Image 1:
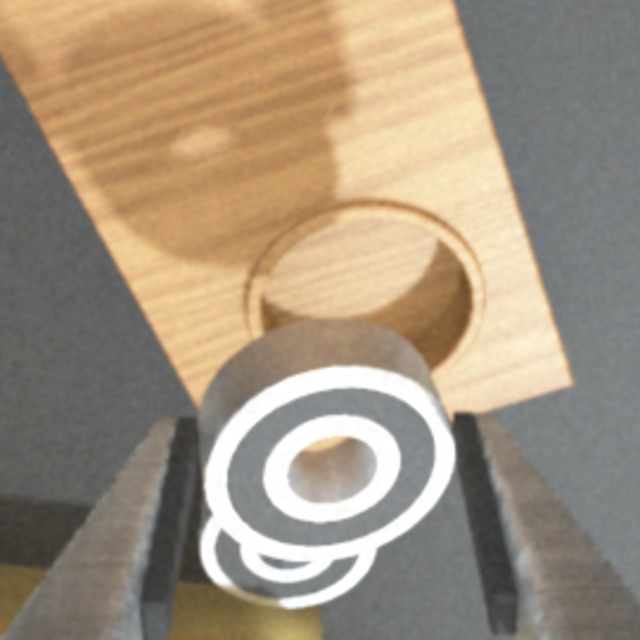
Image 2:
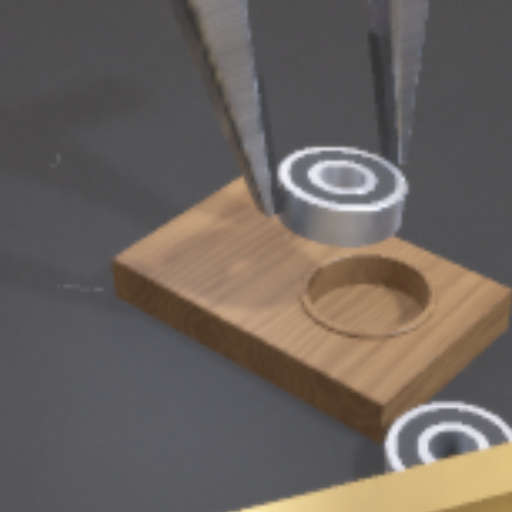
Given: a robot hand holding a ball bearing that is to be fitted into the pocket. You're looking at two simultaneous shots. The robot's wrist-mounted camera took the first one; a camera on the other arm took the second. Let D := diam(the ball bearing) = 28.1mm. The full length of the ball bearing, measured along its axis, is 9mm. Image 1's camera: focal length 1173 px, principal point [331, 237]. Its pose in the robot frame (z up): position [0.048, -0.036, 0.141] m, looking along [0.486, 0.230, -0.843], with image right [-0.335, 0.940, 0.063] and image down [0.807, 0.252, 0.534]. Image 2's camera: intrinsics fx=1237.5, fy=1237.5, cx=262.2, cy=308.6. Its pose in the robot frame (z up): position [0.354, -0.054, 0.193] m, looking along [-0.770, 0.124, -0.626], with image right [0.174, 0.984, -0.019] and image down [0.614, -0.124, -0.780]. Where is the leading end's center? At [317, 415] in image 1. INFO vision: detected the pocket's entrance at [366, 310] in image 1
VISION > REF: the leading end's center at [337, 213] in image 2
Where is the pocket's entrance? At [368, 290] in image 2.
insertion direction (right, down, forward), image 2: [0.02, 0.78, 0.63]
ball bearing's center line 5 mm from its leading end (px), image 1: [325, 444]
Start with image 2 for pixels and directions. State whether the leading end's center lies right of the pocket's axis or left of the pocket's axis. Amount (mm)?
7.8 mm left
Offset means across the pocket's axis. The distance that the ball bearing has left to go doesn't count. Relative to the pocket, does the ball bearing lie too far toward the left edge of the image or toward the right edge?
It lies too far toward the left edge.
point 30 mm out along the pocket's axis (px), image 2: [373, 183]
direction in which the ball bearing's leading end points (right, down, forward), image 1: [-0.19, -0.53, 0.83]
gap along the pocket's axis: 23.5 mm
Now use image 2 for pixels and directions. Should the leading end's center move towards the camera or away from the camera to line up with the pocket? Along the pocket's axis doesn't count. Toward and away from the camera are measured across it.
away
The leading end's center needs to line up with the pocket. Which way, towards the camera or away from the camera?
away
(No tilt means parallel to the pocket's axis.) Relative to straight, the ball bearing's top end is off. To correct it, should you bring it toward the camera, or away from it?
toward
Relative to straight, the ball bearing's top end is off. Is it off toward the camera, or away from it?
away
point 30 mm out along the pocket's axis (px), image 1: [390, 466]
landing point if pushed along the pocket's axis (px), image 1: [308, 299]
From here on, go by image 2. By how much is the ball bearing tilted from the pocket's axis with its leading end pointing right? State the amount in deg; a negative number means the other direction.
-6.1
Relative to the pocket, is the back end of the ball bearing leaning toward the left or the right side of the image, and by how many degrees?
Toward the right side, 6.1 degrees
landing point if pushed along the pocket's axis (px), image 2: [335, 296]
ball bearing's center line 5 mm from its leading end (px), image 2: [340, 193]
